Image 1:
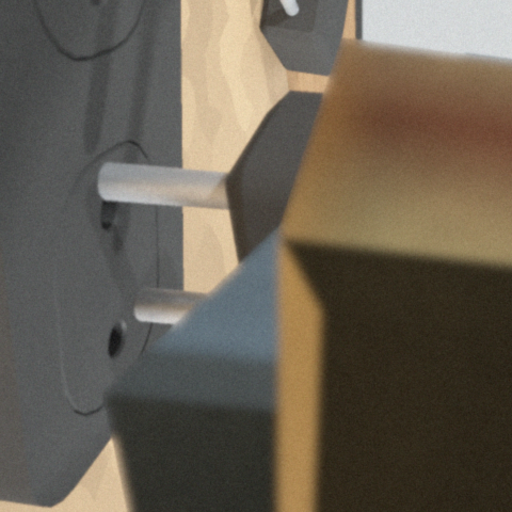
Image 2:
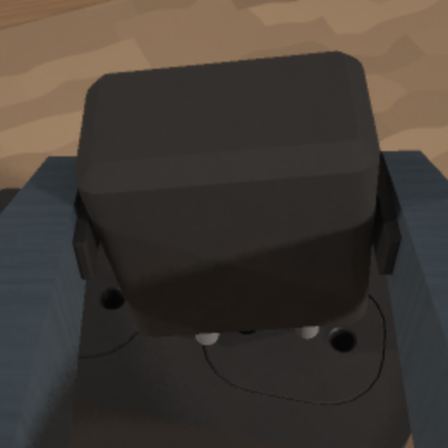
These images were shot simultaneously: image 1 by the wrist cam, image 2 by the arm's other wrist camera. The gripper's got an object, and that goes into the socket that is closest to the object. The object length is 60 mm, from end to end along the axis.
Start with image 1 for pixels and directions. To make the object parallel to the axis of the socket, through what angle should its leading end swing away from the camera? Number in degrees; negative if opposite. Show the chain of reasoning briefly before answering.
If it were straight, the object would be seen about 67° from end-on
It's seen about 64° from end-on
Its rear end leans 67 - 64 = 3° towards the camera, so its leading end points away from the camera
So: -3

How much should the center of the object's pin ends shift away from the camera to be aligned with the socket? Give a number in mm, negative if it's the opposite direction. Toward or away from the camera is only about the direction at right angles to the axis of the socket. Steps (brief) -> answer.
Image 1: leading end at (122, 245), socket at (114, 277)
Image 2: leading end at (257, 332), socket at (293, 330)
Let g be the gap along the axis, d the offset away from image 1's camera, and s the offset downward in image 1
s ≈ -4.2 mm
In image 1 it looks 0.2 mm out along the axis: 0.92 g + 0.39 d + 0.01 s = 0.2
In image 2 it looks -6.9 mm across the axis (right is positive): 0.54 d + 0.84 s = -6.9
Solving: g = 2.9 mm, d = -6.2 mm
So: 6.2

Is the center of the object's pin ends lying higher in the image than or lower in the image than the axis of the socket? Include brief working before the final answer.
Leading end at (122, 245), socket at (114, 277)
Gap along the axis ≈ 2.9 mm
Pushed straight in, it lands at (98, 242)
Its miss has a component of 32.6 px up in the image
Scale that way ≈ 7.85 px/mm
Offset = 32.6 / 7.85 = 4.2 mm
So: Higher

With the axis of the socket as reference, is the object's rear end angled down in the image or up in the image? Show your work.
Leading end at (122, 245)
10 mm back along its center line: (200, 252)
If it were straight, that would be at (202, 257)
The difference has a component of 4.6 px up in the image
At about 8.1 px/mm, that's 4.6 / 8.1 = 0.6 mm
Its rear end leans asin(0.6 / 10) = 3° that way, so its leading end points down in the image
So: Up

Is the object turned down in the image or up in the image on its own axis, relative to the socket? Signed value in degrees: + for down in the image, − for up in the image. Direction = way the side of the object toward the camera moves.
13
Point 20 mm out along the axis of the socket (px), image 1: (264, 300)
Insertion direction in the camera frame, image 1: [-0.99, -0.15, 0.00]
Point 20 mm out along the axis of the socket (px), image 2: (299, 274)
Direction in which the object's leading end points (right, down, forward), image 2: [0.12, 0.61, 0.78]
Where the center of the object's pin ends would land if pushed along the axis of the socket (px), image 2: (256, 340)
